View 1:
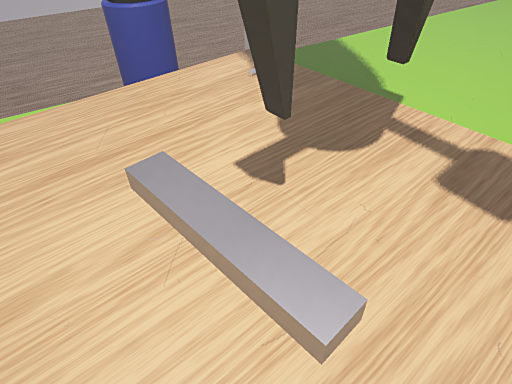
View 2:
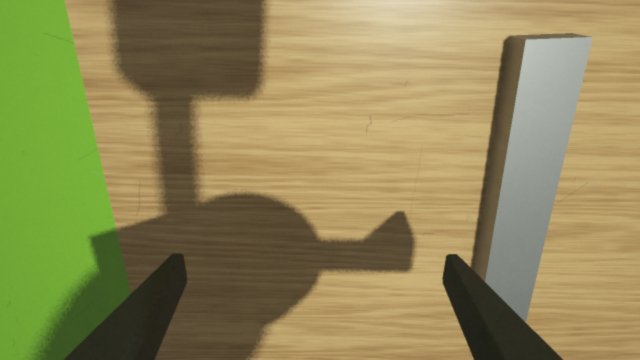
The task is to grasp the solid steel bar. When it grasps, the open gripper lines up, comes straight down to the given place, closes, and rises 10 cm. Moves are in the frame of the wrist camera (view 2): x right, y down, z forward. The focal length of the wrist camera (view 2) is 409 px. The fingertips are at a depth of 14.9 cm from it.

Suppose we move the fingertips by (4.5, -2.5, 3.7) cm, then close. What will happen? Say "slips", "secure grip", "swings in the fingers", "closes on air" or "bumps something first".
bumps something first

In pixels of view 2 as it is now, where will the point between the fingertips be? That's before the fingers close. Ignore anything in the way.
(416, 194)

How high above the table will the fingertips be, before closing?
0.4 cm

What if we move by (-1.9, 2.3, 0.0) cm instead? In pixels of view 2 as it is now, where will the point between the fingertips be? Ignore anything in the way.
(263, 329)

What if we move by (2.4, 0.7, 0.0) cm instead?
(380, 286)
